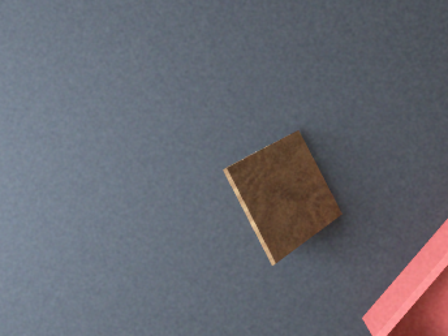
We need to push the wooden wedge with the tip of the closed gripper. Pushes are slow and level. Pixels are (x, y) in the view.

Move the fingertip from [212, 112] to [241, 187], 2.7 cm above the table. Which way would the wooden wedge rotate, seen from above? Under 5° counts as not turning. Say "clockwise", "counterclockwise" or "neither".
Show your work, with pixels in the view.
In the view, it goes mostly down.
The center of mass is at [275, 197].
The push's line passes left of the center of mass.
Pushing down, left of the center of mass, turns it counterclockwise.
Answer: counterclockwise
